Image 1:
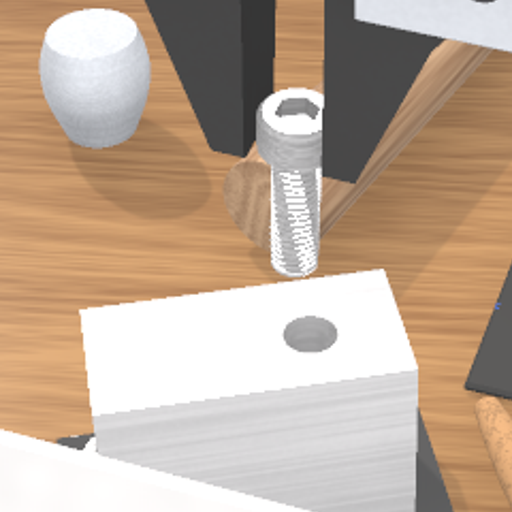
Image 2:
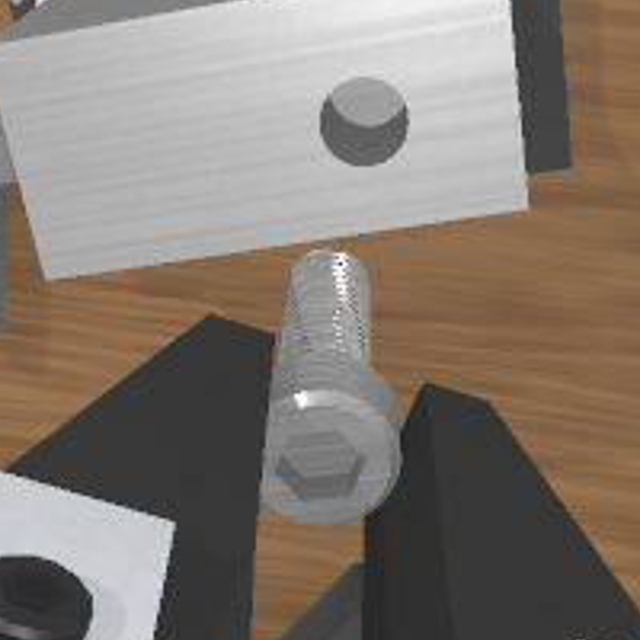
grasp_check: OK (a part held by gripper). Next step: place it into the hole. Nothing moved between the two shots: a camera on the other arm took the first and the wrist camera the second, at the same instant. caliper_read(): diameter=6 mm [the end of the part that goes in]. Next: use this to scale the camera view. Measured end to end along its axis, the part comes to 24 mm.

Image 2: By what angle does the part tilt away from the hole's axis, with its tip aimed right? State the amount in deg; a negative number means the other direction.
-3

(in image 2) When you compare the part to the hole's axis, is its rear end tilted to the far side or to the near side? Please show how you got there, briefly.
If it were straight, the part would be seen about 21° from end-on
It's seen about 25° from end-on
Its rear end leans 25 - 21 = 4° to the far side, so its tip points to the near side
Answer: Far side

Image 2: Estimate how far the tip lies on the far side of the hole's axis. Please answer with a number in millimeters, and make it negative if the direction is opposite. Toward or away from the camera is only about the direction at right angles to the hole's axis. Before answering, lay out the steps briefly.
Image 2: tip at (328, 284), hole at (363, 122)
Image 1: tip at (294, 261), hole at (310, 334)
Let g be the gap along the axis, d the offset away from image 2's camera, and s the offset to the right in image 2
s ≈ -0.8 mm
In image 2 it looks 11.3 mm out along the axis: 0.24 g + 0.97 d + 0.01 s = 11.3
In image 1 it looks 8.9 mm out along the axis: 0.74 g - 0.67 d - 0.09 s = 8.9
Solving: g = 18.4 mm, d = 7.1 mm
Answer: 7.1
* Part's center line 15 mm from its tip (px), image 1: (296, 170)
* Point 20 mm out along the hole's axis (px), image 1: (307, 215)
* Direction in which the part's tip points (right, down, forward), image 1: [0.00, 0.77, 0.64]
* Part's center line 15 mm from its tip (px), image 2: (323, 388)
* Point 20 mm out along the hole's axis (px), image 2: (353, 196)
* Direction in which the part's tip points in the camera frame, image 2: [0.06, -0.57, 0.82]
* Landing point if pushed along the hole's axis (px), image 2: (341, 206)
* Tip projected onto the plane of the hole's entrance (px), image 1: (297, 371)

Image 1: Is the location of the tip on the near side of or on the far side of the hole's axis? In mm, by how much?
6.9 mm to the near side

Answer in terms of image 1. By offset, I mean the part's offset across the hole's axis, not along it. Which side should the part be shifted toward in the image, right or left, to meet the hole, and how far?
Right, 1.8 mm
